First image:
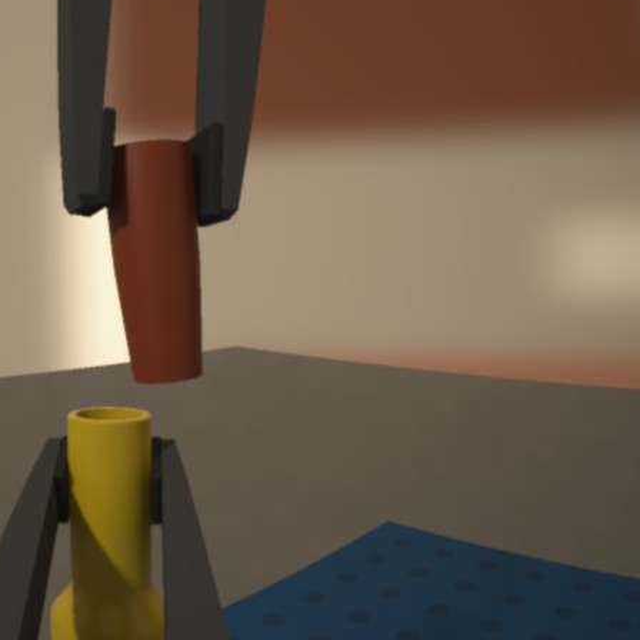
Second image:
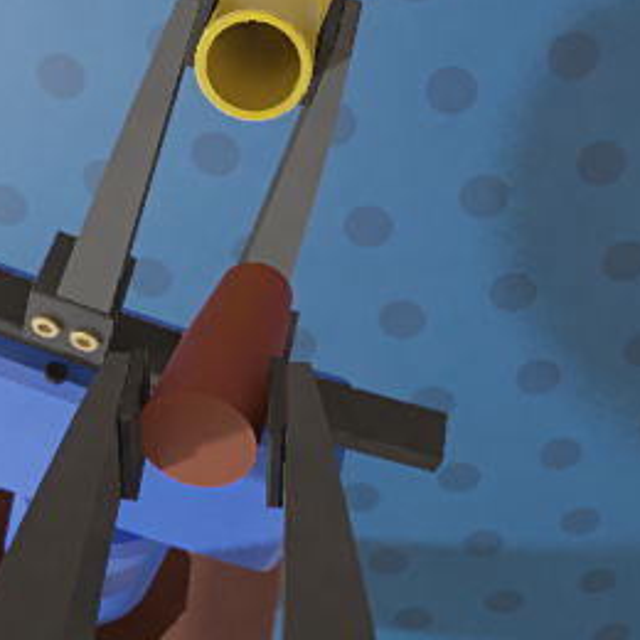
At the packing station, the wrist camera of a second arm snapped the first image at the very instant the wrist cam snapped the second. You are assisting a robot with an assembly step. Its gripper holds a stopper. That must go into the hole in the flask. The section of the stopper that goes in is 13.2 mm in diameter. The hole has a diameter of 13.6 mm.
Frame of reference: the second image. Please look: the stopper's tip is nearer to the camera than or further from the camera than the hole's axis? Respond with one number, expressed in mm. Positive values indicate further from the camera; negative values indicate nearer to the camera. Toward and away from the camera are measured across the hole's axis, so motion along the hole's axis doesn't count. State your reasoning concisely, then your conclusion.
The second image: tip at (255, 294), hole at (253, 66)
The first image: tip at (168, 377), hole at (109, 414)
Let g be the gap along the axis, d the offset away from the second image's camera, and s the offset to the right in the second image
s ≈ 7.4 mm
In the second image it looks 30.7 mm out along the axis: 0.33 g + 0.94 d - 0.07 s = 30.7
In the first image it looks 5.5 mm out along the axis: 0.98 g - 0.18 d + 0.01 s = 5.5
Solving: g = 10.9 mm, d = 29.4 mm
Answer: 29.4
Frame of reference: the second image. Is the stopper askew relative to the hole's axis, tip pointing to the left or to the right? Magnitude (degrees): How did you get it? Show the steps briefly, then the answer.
Tip at (255, 294)
30 mm back along its center line: (205, 417)
If it were straight, that would be at (232, 419)
The difference has a component of 26.5 px to the left
At about 8.61 px/mm, that's 26.5 / 8.61 = 3.1 mm
Its rear end leans asin(3.1 / 30) = 6° that way, so its tip points to the right
Answer: right, 6°
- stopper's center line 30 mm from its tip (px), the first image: (148, 181)
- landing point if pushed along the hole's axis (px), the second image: (262, 258)
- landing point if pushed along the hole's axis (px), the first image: (168, 446)
